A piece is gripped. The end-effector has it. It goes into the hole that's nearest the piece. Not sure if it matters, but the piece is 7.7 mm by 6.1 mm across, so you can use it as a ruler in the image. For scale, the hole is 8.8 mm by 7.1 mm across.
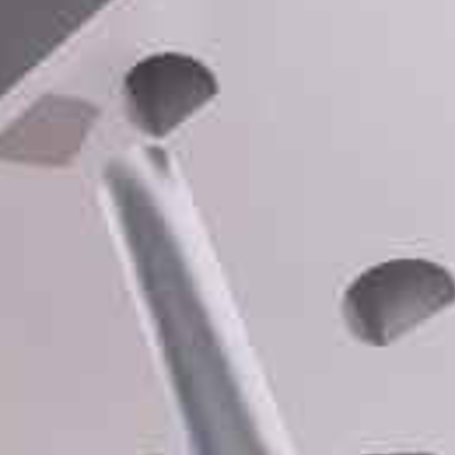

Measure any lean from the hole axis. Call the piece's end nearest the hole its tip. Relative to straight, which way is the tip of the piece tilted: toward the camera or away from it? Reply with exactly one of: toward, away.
away
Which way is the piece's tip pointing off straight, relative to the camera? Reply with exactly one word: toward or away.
away
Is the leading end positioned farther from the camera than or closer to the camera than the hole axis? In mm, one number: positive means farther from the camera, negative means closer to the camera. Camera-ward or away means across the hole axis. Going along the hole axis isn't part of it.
4
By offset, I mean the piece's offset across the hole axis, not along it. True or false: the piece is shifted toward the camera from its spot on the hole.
False
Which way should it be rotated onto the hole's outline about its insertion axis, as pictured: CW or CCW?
CW
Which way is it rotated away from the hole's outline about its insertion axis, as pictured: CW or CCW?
CCW
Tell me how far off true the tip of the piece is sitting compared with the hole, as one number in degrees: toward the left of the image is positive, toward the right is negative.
8.7°
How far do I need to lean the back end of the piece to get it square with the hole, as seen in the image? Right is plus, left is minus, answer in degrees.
-8.7°
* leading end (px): (141, 186)
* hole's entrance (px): (169, 96)
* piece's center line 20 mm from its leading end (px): (191, 319)
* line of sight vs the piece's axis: 32.7 degrees
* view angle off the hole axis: 36.4 degrees
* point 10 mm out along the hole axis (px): (177, 170)
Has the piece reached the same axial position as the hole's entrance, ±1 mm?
no
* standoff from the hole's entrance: 7 mm
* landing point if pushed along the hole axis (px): (136, 132)
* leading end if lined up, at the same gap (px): (175, 150)
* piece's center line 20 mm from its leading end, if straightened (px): (156, 348)
